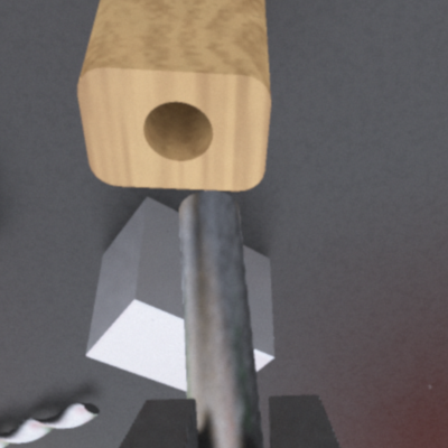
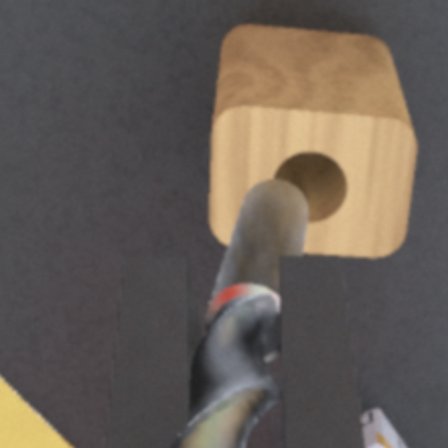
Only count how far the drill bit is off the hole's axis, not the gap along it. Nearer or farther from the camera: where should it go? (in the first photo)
nearer
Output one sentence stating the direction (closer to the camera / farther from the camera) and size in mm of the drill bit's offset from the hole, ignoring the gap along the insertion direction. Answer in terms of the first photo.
The drill bit is 2 mm farther from the camera.
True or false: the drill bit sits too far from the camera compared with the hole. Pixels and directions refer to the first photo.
True
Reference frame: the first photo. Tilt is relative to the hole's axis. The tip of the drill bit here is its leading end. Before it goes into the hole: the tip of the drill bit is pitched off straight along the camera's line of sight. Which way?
Toward the lens
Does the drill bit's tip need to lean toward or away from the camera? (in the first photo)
It needs to lean away from the camera.
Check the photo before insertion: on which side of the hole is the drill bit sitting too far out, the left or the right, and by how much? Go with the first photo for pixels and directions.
The right, 6 mm
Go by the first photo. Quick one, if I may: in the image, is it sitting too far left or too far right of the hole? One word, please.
right
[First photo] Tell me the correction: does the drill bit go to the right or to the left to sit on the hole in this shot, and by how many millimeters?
To the left, 6 millimeters
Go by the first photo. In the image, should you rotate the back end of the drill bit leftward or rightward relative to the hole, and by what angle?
Leftward, 5°
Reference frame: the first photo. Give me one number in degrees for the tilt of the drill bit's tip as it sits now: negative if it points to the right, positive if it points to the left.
+5°
